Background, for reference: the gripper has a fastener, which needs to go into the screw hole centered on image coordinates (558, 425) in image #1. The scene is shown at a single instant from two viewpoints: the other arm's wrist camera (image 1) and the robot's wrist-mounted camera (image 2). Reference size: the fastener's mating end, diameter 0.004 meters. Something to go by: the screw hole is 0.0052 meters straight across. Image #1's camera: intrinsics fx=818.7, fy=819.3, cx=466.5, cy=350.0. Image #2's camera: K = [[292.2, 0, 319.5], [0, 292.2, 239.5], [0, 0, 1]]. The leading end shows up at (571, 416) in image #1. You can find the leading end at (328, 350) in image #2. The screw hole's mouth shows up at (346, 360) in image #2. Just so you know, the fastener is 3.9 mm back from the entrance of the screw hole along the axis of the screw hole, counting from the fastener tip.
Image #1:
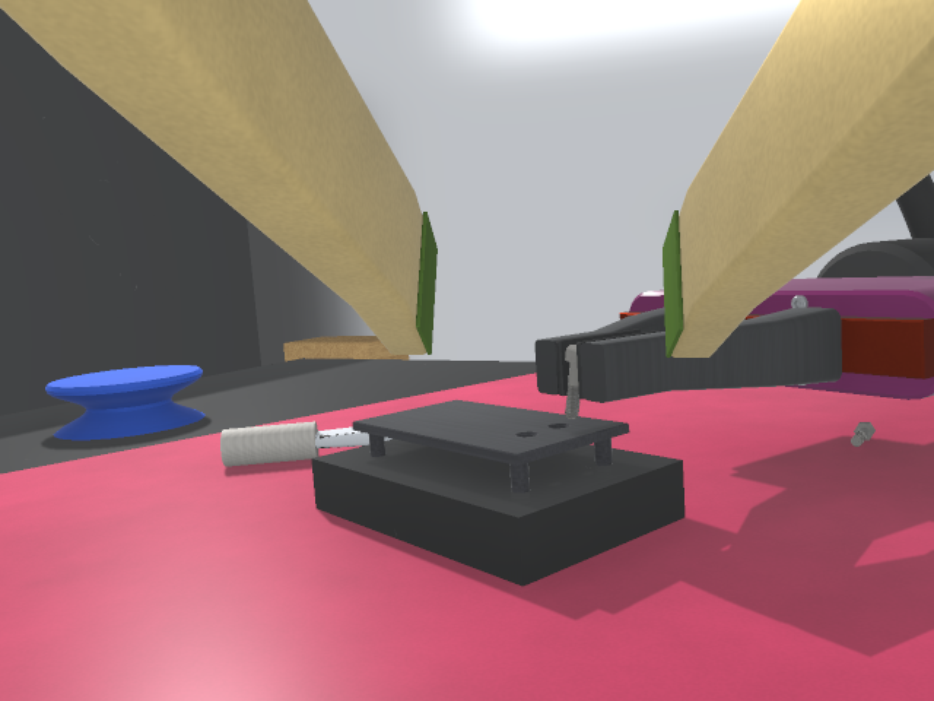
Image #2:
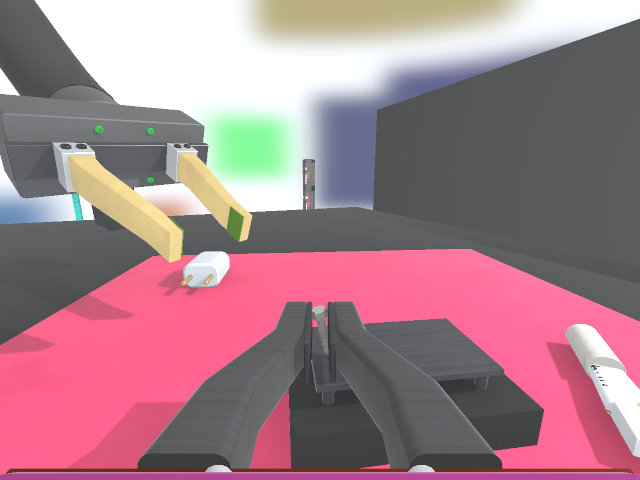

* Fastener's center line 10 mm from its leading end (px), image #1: (575, 383)
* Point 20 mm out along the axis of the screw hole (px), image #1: (554, 358)
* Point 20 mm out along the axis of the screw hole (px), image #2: (347, 318)
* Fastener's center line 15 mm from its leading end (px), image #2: (320, 320)
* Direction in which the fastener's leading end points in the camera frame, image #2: [0.22, 0.95, 0.23]
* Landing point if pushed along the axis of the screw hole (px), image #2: (328, 358)
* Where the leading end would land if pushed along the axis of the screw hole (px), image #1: (572, 430)
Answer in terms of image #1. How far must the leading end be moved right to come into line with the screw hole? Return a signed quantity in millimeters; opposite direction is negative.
-4
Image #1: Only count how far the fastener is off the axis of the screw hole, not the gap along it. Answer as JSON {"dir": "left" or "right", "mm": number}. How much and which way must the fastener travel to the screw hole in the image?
{"dir": "left", "mm": 4}
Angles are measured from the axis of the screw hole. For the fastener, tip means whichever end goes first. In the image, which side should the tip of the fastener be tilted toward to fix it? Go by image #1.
Right
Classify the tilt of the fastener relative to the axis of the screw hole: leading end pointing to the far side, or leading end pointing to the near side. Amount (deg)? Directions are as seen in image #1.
Far side, 9°
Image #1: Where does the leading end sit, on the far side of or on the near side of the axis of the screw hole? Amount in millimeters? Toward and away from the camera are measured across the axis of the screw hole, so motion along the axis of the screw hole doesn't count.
Near side, 7 mm
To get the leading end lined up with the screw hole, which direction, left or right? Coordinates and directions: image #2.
Right
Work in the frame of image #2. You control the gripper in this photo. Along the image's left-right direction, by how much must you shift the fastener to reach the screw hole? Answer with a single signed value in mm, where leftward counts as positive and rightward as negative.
-8 mm
